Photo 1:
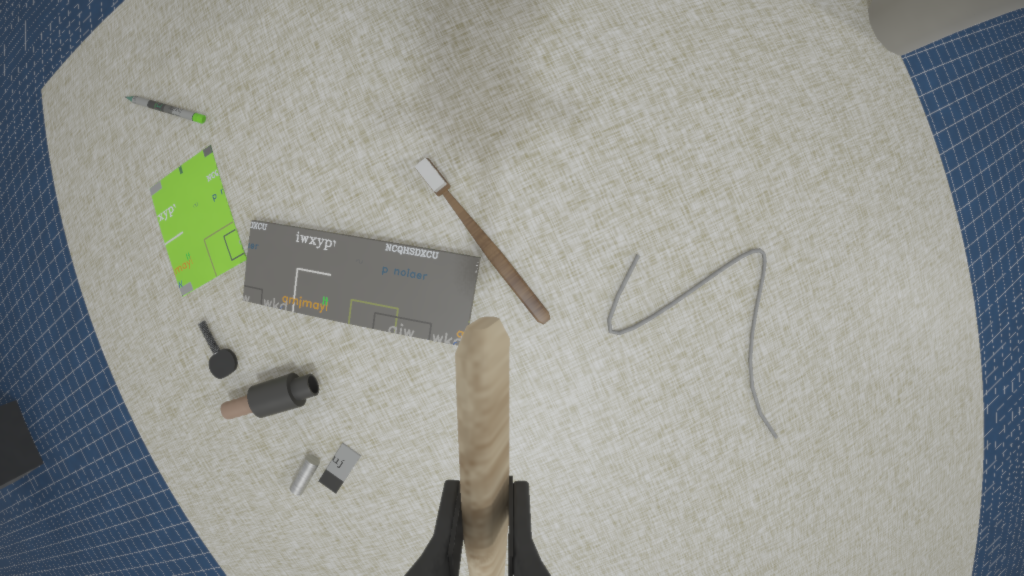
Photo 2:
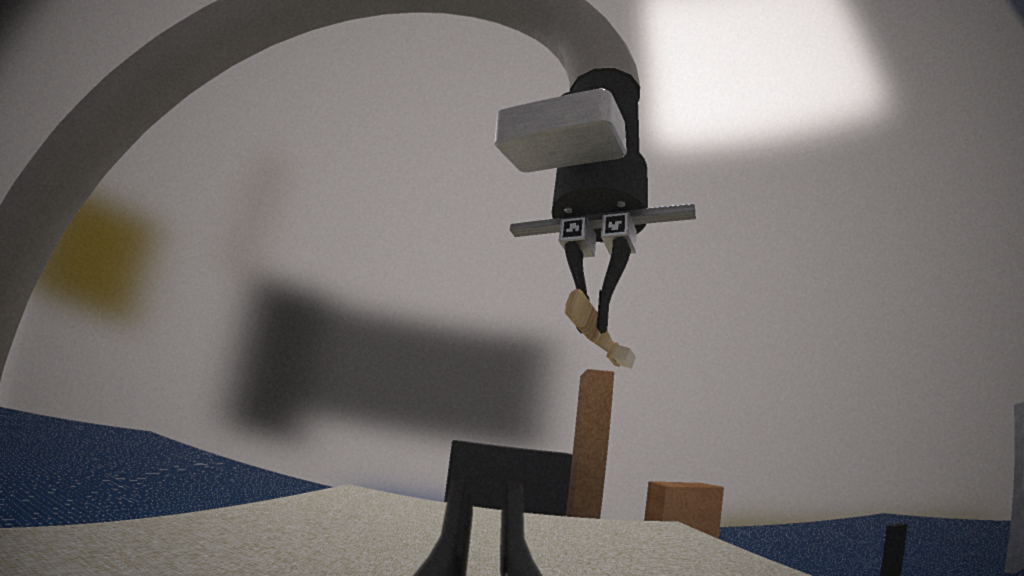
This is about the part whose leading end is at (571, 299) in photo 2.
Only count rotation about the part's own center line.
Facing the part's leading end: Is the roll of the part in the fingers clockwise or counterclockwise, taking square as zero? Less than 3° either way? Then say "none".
clockwise
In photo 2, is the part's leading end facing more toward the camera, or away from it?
toward
